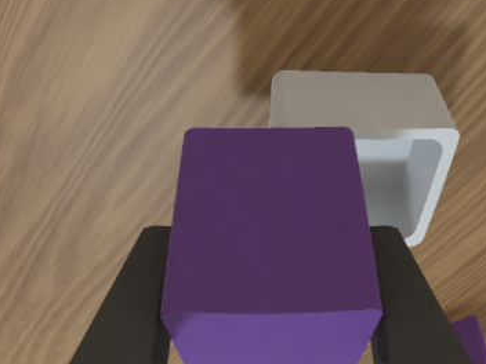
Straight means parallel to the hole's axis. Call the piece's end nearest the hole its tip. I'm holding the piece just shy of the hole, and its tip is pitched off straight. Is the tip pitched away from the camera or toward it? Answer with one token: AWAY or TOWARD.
TOWARD

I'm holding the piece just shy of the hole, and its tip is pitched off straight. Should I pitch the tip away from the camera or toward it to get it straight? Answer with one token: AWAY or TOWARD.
AWAY

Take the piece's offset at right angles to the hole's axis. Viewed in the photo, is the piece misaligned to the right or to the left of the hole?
Left

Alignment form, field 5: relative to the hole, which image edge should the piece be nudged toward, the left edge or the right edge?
Right edge

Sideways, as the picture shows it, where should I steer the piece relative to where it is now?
Further right

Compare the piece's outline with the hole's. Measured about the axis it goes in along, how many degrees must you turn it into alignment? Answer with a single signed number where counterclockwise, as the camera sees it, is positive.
-3 degrees

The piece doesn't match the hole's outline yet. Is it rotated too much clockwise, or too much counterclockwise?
It's rotated too much counterclockwise.

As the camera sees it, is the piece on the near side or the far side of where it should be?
the near side
